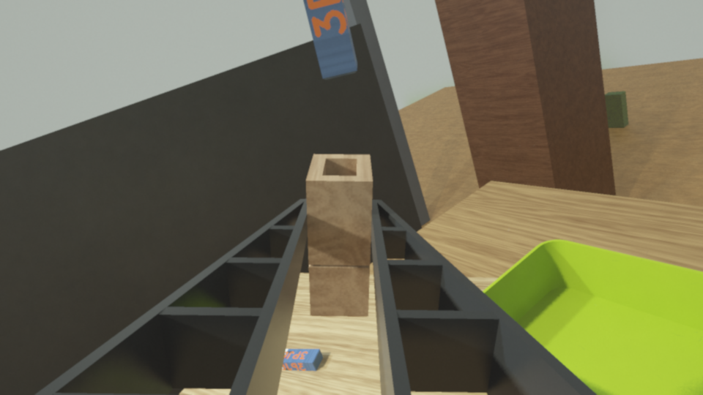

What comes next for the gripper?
Swing the held block's rear end 14° right, pivoting on its tip. Then guide it straight in.
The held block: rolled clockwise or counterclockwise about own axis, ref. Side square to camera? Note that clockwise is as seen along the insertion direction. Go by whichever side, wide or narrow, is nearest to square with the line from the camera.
Clockwise
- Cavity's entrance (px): [340, 166]
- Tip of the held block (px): [341, 72]
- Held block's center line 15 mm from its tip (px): [329, 21]
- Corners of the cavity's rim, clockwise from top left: [325, 158], [357, 158], [357, 175], [322, 175]
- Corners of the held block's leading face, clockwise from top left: [329, 73], [356, 66], [355, 72], [325, 79]
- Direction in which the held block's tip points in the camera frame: [0.23, 0.90, 0.38]
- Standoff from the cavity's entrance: 30.3 mm
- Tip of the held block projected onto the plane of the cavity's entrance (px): [341, 166]
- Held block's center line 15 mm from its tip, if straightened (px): [341, 20]
